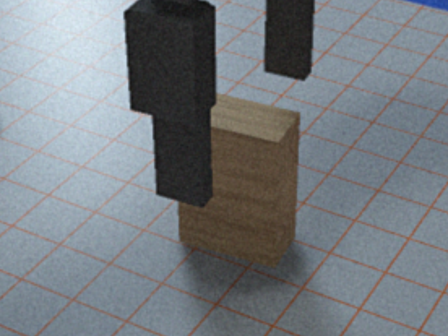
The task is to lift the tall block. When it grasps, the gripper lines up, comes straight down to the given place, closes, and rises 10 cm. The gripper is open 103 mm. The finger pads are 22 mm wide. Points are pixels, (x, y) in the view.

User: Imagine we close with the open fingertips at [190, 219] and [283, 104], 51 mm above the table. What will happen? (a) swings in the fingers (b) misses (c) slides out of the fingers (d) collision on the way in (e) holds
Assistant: e
